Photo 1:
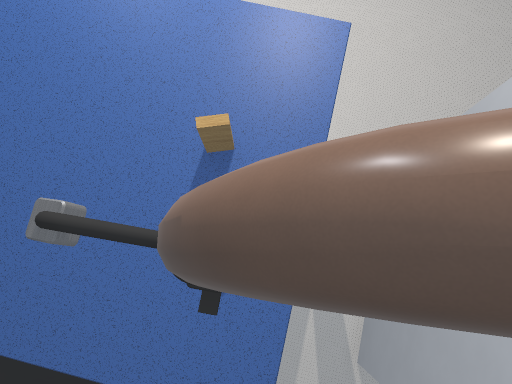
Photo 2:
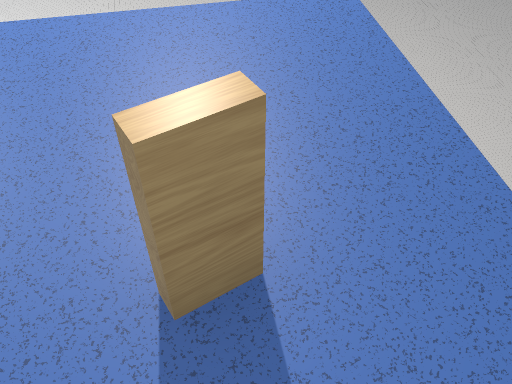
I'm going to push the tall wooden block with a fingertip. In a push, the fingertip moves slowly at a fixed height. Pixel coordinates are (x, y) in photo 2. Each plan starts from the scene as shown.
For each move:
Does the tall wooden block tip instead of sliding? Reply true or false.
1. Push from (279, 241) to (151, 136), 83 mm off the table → true
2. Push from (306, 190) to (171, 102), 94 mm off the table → true
